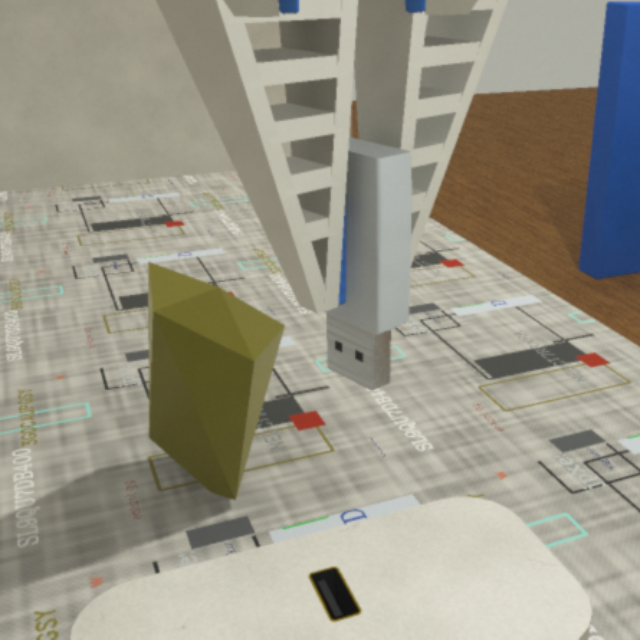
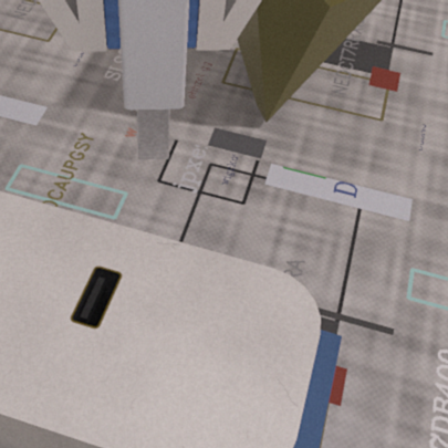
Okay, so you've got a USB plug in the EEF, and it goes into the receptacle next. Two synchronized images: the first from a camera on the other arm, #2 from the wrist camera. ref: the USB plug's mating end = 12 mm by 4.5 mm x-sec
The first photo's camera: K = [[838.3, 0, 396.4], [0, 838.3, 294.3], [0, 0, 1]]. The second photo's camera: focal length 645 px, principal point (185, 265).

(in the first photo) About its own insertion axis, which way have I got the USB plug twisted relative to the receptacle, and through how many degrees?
Counterclockwise, through 22 degrees.
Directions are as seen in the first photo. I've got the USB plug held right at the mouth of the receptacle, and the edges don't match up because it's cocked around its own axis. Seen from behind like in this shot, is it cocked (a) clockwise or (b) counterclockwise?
b
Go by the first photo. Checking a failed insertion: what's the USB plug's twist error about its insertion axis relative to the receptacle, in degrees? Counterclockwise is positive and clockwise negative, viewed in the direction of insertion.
22°
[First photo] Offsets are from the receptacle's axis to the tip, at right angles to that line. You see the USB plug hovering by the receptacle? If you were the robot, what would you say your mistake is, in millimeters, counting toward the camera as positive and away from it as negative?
-11.4 mm
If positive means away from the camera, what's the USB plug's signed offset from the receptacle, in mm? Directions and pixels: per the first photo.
+11.4 mm
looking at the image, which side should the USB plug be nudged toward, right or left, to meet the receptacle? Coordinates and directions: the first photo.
left
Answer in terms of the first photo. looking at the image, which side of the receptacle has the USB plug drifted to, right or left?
right
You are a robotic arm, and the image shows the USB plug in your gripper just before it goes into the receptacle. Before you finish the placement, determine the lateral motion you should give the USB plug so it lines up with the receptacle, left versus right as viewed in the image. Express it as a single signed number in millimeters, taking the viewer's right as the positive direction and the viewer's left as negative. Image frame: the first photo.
-4.6 mm
